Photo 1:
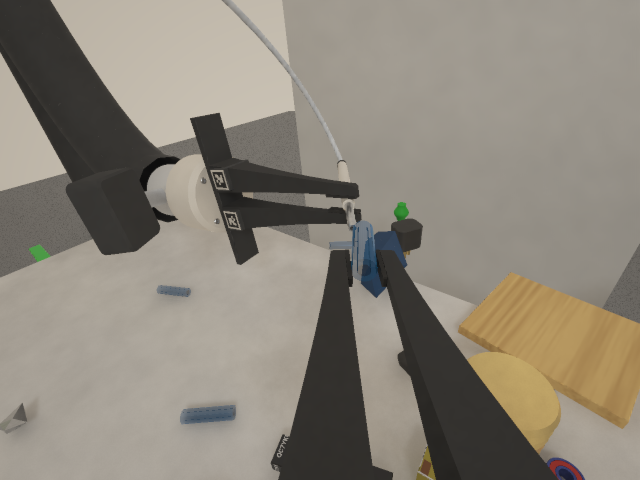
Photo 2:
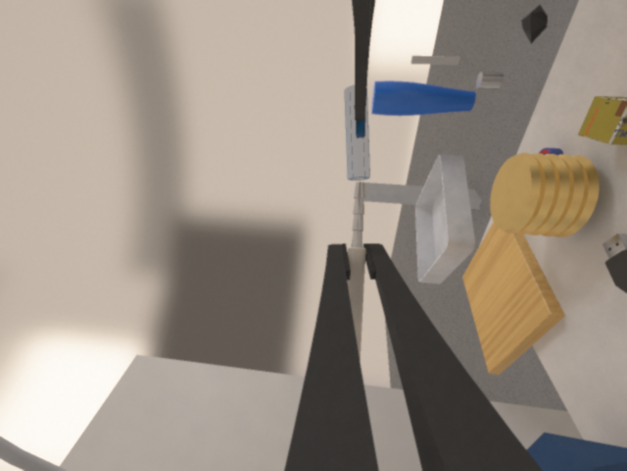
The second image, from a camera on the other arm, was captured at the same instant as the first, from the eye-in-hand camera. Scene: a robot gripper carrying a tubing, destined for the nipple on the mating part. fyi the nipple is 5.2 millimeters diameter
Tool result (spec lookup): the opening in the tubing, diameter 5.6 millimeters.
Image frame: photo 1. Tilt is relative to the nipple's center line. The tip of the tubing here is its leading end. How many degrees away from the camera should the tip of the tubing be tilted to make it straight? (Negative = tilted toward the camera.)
-6°
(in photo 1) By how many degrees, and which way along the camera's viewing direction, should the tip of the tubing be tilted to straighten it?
6° toward the camera
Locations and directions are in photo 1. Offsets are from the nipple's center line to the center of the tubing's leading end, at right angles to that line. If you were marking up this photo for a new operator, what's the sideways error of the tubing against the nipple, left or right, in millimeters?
Right, 5.1 mm
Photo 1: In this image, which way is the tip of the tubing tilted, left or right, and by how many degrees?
Right, 4 degrees
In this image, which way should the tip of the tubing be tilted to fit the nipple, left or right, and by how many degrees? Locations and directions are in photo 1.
Left, 4 degrees
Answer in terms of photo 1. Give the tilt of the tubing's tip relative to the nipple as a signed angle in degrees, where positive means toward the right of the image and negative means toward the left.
+4°
